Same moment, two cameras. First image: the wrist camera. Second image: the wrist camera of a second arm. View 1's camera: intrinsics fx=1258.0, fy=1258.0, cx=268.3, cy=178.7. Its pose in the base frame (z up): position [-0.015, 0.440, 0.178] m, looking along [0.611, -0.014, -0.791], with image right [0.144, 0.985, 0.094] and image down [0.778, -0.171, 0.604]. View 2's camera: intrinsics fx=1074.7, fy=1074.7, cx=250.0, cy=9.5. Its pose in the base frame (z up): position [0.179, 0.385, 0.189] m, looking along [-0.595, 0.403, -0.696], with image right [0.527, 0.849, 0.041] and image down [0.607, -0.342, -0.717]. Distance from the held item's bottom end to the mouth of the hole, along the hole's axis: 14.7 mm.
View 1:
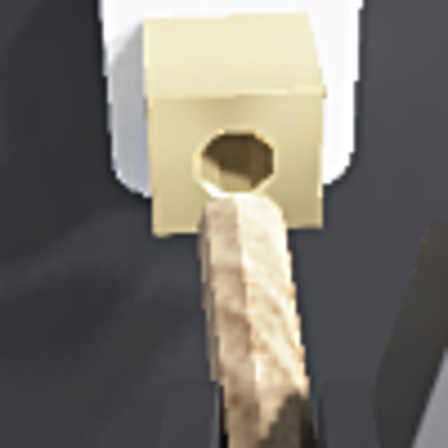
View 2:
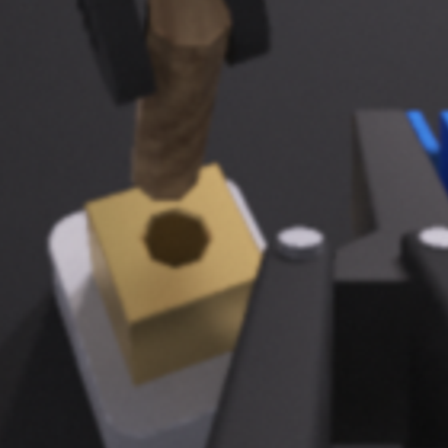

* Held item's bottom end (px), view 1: (239, 217)
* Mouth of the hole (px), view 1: (237, 165)
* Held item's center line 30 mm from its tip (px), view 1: (263, 421)
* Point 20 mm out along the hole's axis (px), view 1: (248, 259)
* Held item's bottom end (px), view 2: (165, 172)
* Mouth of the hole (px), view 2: (176, 237)
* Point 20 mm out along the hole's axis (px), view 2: (175, 163)
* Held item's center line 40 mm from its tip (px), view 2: (185, 29)
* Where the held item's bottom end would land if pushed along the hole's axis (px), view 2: (166, 226)
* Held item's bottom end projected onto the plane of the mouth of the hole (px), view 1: (231, 150)

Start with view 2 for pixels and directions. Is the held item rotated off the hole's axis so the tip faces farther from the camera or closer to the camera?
Farther

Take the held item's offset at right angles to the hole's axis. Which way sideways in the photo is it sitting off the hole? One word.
left

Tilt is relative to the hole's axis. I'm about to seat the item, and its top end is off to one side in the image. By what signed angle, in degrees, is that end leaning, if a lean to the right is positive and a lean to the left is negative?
4°

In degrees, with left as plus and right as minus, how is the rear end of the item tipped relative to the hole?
-4°

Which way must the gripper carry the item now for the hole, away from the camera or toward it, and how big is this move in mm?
Toward the camera, 2.3 mm.

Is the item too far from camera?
Yes

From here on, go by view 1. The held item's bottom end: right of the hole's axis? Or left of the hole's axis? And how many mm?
Left, 0.5 mm

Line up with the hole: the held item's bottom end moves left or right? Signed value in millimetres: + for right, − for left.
0.5
